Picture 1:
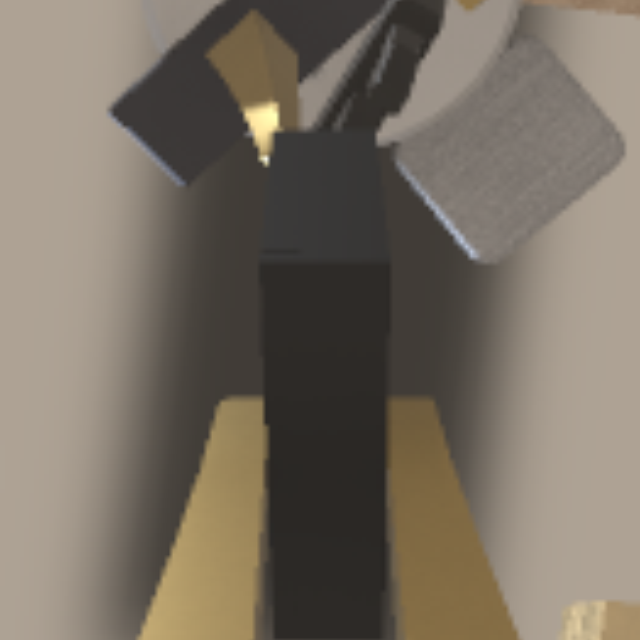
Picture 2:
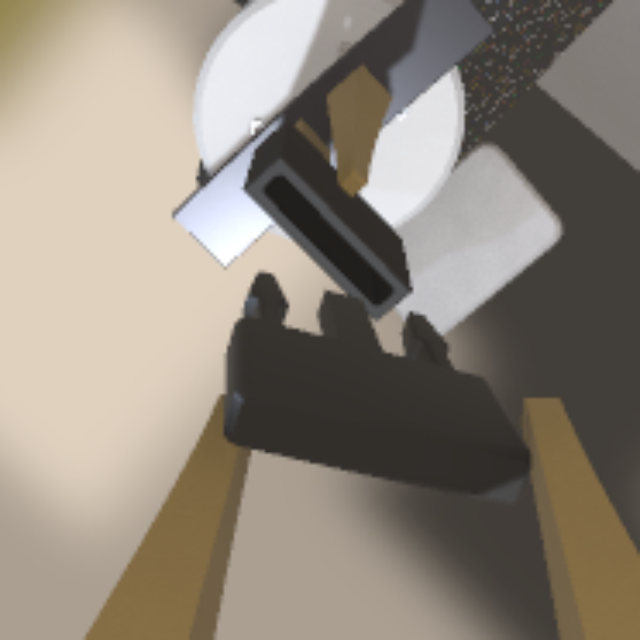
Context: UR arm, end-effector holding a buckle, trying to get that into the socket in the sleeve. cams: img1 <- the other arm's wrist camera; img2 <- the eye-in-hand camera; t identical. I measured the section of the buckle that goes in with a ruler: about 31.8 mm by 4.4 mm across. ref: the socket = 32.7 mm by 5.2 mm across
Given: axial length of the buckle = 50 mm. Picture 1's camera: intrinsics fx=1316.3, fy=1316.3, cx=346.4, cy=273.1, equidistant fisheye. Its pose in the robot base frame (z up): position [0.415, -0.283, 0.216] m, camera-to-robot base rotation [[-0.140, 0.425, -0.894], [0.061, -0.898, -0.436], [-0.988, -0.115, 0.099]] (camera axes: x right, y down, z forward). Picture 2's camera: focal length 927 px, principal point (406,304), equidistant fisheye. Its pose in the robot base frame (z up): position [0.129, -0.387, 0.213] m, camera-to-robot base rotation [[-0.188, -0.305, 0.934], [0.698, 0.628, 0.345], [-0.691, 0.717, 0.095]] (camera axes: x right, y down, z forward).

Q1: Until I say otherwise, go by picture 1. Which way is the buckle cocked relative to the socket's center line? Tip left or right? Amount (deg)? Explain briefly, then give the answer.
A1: Tip at (334,183)
50 mm back along its center line: (374,67)
If it were straight, that would be at (331,63)
The difference has a component of 42.8 px right
At about 6.43 px/mm, that's 42.8 / 6.43 = 6.7 mm
Its back end leans asin(6.7 / 50) = 8° that way, so its tip points left
So: 8° left

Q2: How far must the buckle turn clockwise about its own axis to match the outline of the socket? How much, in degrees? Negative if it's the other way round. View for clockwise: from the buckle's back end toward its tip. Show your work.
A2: Across its tip, its midline runs from (318,174) to (349,192)
Matched to the socket, that would run from (316,183) to (352,184)
So it's rolled about 30° counterclockwise
So: +30

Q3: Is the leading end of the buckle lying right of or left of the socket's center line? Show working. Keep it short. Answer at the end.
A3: Tip at (334,183), socket at (325,302)
Gap along the axis ≈ 29.1 mm
Pushed straight in, it lands at (337,292)
Its miss has a component of 11.9 px right
Scale that way ≈ 9.97 px/mm
Offset = 11.9 / 9.97 = 1.2 mm
So: right

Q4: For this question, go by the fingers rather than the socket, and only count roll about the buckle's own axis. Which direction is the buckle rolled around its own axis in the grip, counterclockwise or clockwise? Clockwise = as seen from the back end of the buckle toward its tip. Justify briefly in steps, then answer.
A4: Across its tip, its midline runs from (318,174) to (349,192)
Square in the fingers, that would run from (322,170) to (346,196)
So it's rolled about 18° clockwise
So: clockwise

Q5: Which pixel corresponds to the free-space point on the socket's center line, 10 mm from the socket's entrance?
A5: (325,259)

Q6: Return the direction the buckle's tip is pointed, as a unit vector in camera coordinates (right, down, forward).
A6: [-0.11, 0.42, -0.90]

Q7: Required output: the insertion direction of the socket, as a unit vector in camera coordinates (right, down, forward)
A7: [0.02, 0.44, -0.90]

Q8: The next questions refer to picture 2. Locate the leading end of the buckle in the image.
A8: (339,306)

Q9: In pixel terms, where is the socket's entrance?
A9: (329,242)

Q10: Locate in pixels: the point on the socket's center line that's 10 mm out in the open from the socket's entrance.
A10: (329,261)

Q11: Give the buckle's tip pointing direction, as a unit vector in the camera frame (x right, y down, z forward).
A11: [-0.17, -0.32, 0.93]

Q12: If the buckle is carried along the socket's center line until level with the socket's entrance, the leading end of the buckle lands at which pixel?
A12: (338,241)

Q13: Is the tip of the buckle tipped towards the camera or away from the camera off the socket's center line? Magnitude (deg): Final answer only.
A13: 6° away
